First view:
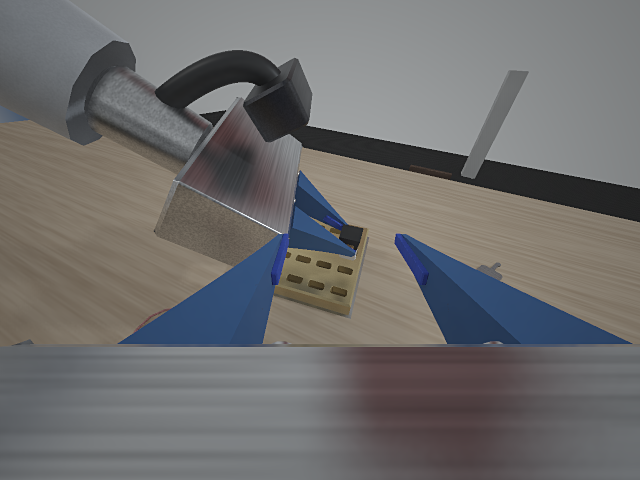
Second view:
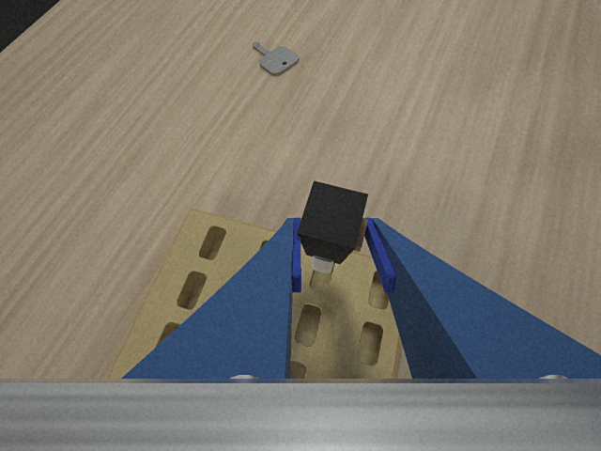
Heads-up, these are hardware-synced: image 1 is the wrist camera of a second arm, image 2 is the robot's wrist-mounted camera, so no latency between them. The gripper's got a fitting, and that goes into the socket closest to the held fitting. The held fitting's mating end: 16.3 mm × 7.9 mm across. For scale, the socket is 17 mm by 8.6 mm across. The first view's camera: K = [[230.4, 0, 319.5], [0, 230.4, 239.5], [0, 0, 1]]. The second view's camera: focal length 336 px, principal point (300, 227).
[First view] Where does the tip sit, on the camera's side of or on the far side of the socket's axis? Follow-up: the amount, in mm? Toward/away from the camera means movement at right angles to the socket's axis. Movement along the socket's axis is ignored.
0.1 mm to the far side

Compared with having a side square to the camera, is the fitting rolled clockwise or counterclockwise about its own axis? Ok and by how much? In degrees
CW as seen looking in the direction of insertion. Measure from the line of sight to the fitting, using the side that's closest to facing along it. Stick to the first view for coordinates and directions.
5° clockwise

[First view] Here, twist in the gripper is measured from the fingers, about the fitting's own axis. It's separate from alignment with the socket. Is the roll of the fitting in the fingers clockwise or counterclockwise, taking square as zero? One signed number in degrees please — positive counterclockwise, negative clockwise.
-16
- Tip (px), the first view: (347, 256)
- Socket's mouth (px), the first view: (344, 270)
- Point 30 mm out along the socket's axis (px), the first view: (347, 252)
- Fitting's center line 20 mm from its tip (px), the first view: (349, 243)
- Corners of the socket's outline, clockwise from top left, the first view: (338, 265), (353, 268), (351, 275), (336, 271)
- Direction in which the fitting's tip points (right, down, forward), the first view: [-0.02, 0.67, 0.75]
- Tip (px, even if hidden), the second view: (325, 253)
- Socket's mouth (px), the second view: (322, 272)
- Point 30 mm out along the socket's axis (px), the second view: (326, 248)
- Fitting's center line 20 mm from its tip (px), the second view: (329, 232)
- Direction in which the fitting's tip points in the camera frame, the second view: [0.00, 0.42, 0.91]
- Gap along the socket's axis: 24.4 mm
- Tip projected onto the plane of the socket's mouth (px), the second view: (322, 272)
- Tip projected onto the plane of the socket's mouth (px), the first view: (345, 270)
